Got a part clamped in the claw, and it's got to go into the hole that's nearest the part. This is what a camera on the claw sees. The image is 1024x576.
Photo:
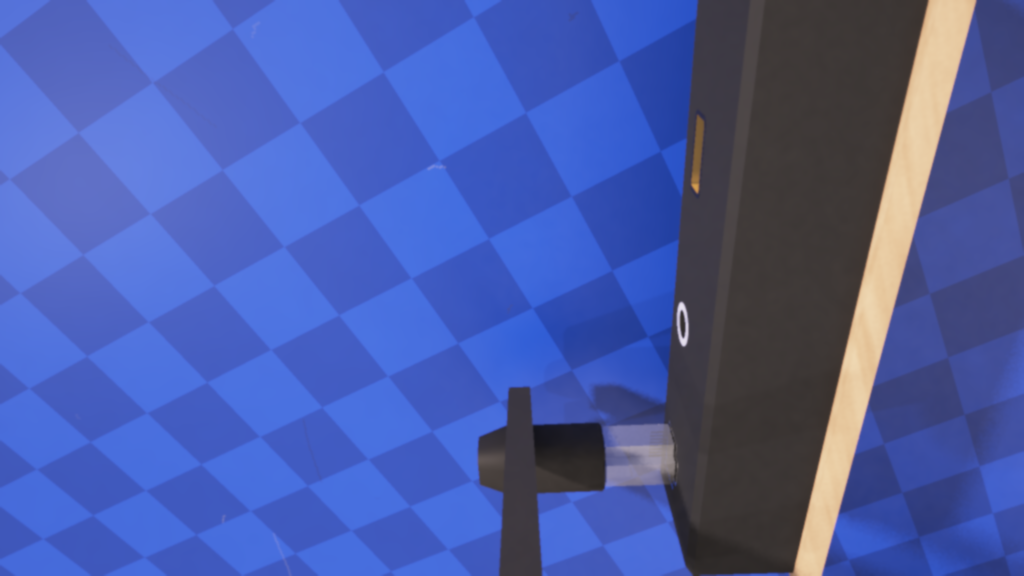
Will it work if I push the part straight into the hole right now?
Yes. It's lined up and straight, so push it straight in.
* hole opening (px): (671, 454)
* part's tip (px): (670, 454)
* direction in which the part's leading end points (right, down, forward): [1.00, -0.04, -0.03]
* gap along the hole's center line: 0.1 mm
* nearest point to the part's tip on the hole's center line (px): (670, 454)
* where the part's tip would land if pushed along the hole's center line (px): (671, 454)
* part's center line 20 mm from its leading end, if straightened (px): (579, 457)
